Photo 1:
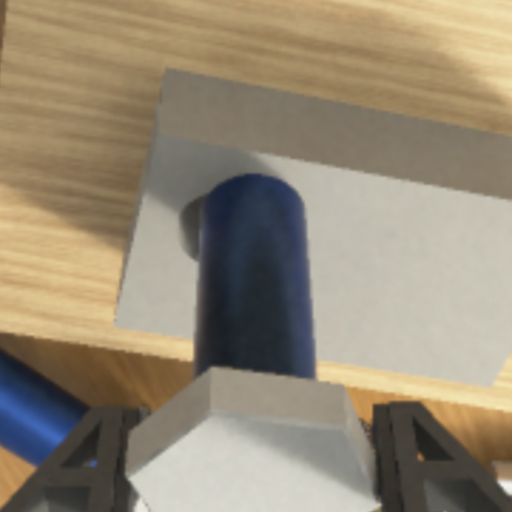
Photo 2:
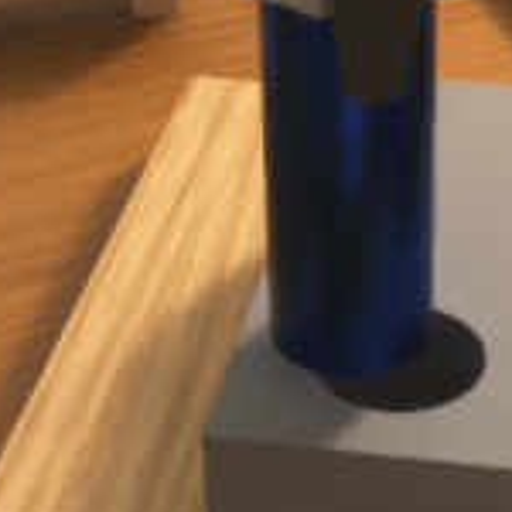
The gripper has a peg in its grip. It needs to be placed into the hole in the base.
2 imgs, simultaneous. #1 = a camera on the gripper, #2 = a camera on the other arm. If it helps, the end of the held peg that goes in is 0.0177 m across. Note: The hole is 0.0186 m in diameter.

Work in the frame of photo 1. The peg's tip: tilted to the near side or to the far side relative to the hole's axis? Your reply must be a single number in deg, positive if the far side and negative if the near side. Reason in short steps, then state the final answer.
If it were straight, the peg would be seen about 41° from end-on
It's seen about 41° from end-on
Its back end leans 41 - 41 = 0°
Answer: 0

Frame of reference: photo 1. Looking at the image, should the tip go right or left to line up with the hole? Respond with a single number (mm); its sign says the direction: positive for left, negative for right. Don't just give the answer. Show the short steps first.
Tip at x=253, y=215, hole at x=230, y=231
Gap along the axis ≈ 1.4 mm
Pushed straight in, it lands at x=253, y=209
Its miss has a component of 23.1 px right
Scale that way ≈ 5.88 px/mm
Offset = 23.1 / 5.88 = 3.9 mm
Answer: 3.9

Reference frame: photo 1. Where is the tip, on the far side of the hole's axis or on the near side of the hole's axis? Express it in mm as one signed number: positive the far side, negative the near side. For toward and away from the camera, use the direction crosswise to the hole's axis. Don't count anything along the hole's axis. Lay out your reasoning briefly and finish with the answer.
Photo 1: tip at x=253, y=215, hole at x=230, y=231
Photo 2: tip at x=351, y=325, hole at x=399, y=356
Let g be the gap along the axis, d the offset away from photo 1's camera, and s the offset to the right in photo 1
s ≈ 3.9 mm
In photo 1 it looks -2.8 mm out along the axis: 0.66 g + 0.75 d - 0.01 s = -2.8
In photo 2 it looks -5.2 mm across the axis (right is positive): 1.0 d - 0.06 s = -5.2
Solving: g = 1.5 mm, d = -5.0 mm
Answer: -5.0

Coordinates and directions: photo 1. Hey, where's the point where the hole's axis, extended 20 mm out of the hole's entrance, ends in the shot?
x=228, y=317

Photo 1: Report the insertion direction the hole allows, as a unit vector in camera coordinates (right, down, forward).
[-0.01, -0.60, 0.80]

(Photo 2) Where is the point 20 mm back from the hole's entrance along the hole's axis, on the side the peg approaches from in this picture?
x=400, y=199

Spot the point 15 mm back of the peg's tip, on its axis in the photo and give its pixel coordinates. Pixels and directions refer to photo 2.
x=350, y=209

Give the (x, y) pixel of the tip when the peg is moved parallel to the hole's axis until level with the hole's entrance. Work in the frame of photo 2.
x=351, y=336

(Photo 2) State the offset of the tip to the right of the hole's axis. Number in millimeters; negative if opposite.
-5.1

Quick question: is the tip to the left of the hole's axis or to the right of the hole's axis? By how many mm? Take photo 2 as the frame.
5.1 mm left

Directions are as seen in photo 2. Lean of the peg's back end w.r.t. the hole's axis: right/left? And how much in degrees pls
0°

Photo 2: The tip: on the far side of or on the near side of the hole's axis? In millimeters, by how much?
3.7 mm to the far side

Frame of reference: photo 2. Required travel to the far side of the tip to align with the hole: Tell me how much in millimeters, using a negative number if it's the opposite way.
-3.7
